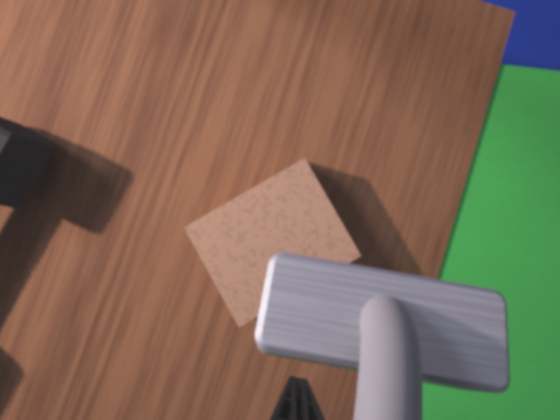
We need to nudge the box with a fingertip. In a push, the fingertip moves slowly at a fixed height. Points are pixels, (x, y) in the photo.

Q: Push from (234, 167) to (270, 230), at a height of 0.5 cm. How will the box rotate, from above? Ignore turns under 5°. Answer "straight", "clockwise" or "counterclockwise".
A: straight
